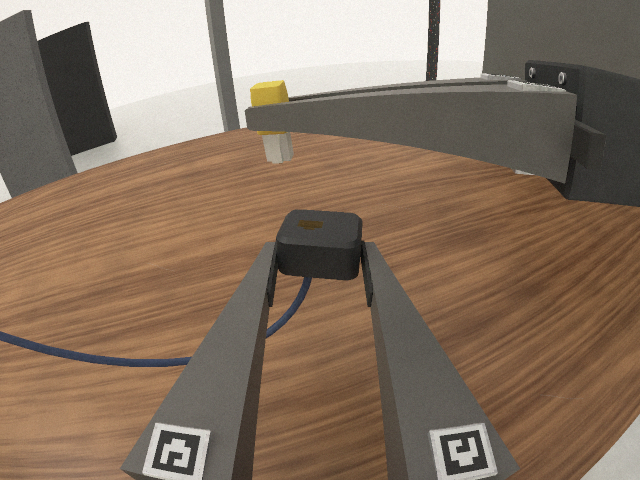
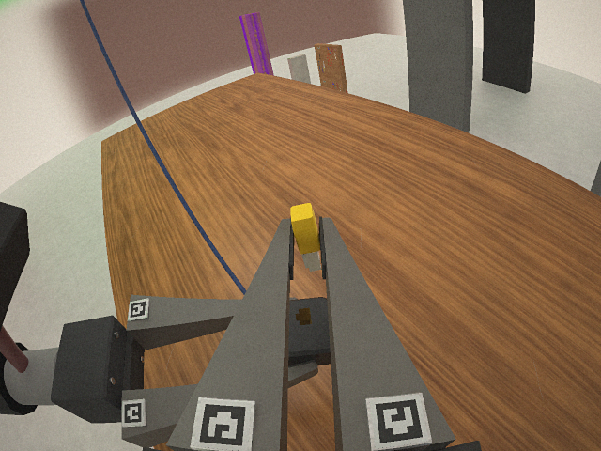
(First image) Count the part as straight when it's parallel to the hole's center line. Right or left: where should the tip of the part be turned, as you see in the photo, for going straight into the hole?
left

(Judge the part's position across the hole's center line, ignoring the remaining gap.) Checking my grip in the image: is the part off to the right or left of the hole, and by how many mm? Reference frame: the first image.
Left, 13.7 mm

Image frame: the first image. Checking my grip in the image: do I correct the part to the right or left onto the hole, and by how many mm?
Right, 13.7 mm

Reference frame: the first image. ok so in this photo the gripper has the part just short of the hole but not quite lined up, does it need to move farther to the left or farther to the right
farther to the right

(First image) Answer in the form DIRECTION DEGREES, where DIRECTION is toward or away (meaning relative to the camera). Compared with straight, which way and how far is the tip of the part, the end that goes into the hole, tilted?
away 9

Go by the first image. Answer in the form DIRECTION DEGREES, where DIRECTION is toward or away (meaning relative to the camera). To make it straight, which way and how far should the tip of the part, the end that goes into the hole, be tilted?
toward 9

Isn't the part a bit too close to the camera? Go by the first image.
No

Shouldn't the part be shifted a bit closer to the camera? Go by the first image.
Yes
